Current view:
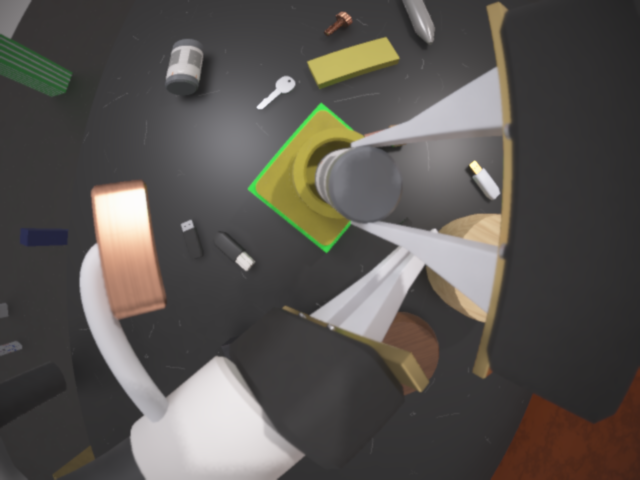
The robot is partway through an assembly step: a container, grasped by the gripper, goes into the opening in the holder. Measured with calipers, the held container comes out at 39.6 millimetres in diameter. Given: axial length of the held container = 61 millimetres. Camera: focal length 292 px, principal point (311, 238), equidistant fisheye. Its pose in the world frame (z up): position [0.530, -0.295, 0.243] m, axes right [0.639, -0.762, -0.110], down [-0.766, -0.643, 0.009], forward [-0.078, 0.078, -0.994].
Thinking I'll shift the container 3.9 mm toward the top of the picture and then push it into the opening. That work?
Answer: Not yet. Tilt the container's rear end 4° toward the top of the picture, pivoting on its leading end. Then make that move, and slide it straight in.
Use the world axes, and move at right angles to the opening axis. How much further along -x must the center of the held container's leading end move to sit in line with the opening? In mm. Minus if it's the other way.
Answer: -2.0
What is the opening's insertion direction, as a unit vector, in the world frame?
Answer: [0.00, 0.28, -0.96]
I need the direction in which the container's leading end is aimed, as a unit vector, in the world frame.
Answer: [0.05, 0.32, -0.94]
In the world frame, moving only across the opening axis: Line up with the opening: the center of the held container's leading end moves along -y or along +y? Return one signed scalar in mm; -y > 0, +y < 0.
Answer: -3.6
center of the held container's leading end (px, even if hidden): (342, 178)
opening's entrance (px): (339, 172)
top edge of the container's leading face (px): (343, 153)
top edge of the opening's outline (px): (339, 140)
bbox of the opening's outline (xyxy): [306, 140, 371, 206]
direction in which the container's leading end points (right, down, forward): [-0.11, -0.26, 0.96]
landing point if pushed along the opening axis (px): (341, 178)
